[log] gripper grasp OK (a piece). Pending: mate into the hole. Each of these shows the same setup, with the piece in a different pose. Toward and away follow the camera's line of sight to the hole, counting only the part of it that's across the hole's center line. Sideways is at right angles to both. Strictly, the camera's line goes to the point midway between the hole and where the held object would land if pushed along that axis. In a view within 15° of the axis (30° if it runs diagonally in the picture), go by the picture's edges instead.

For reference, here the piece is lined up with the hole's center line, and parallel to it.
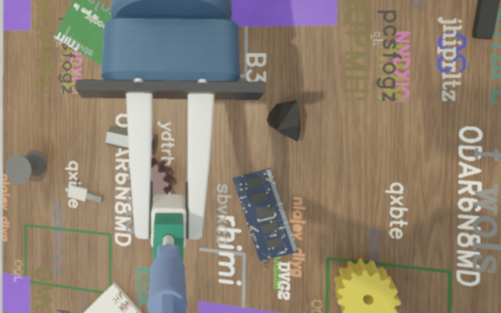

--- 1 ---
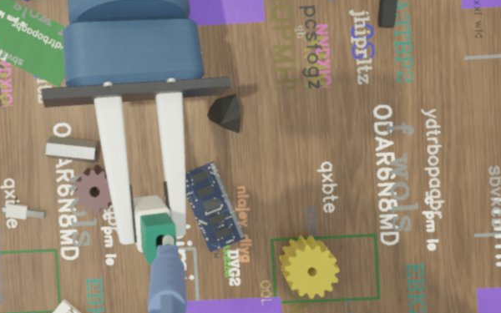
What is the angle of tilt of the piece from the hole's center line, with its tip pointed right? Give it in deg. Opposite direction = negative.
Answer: +11.7
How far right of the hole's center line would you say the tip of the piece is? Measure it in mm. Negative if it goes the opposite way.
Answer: +2.7
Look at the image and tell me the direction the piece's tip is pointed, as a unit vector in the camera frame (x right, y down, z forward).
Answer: [0.01, -0.02, 1.00]

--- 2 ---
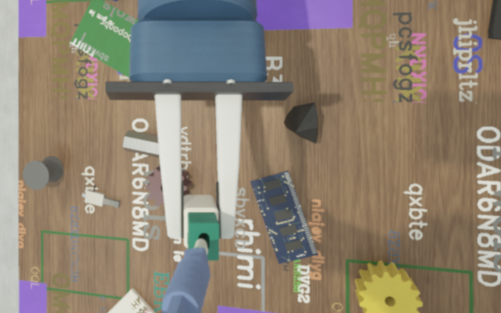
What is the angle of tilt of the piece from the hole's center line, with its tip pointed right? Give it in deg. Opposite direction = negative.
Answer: +11.2
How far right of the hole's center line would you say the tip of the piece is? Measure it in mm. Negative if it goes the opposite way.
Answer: -1.3
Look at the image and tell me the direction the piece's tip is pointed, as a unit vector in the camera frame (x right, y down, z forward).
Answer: [0.20, 0.00, 0.98]

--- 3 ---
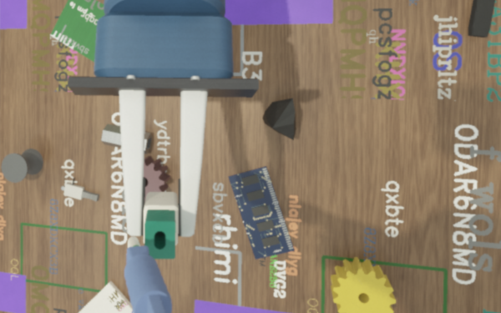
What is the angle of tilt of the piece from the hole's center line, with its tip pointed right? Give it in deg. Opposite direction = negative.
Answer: -11.8
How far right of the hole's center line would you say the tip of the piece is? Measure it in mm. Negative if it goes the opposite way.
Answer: -11.8
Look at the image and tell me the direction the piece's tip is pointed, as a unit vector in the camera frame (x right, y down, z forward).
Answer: [-0.20, -0.02, 0.98]
